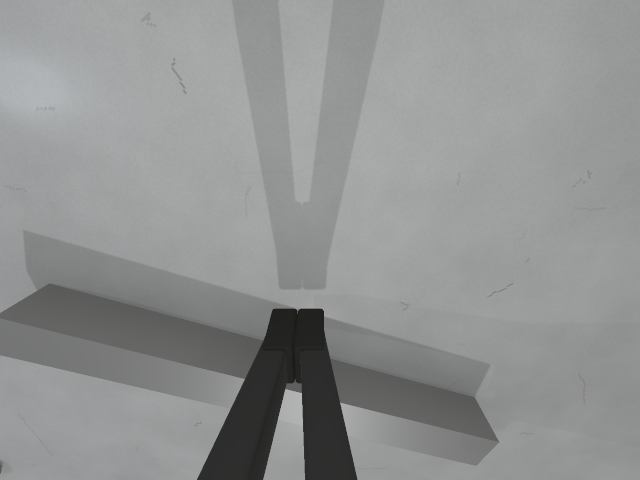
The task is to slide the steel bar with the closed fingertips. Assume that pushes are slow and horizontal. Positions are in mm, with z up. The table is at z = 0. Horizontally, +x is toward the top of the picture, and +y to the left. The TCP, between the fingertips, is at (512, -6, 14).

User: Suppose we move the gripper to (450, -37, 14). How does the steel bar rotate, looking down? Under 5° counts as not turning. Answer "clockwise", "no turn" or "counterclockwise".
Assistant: clockwise

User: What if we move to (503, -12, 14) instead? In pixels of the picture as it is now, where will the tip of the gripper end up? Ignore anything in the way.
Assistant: (312, 341)

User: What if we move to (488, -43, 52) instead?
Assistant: (406, 465)
